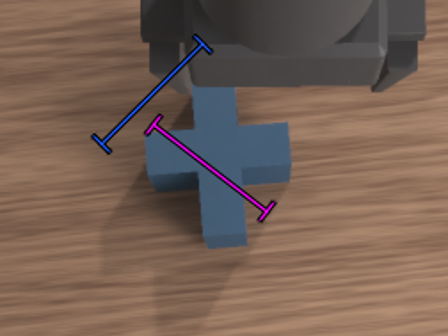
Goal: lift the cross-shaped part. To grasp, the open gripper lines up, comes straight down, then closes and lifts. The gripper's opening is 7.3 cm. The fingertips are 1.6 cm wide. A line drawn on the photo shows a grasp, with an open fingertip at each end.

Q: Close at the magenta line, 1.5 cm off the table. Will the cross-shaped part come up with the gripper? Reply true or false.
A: true
